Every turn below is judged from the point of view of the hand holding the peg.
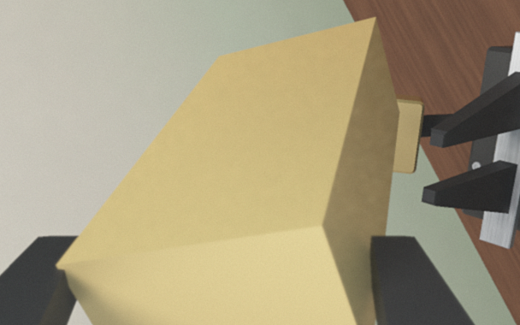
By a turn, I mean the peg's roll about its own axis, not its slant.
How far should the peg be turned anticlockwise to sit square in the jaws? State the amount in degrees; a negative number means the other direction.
-18

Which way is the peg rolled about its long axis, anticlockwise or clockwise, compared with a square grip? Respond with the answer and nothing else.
anticlockwise
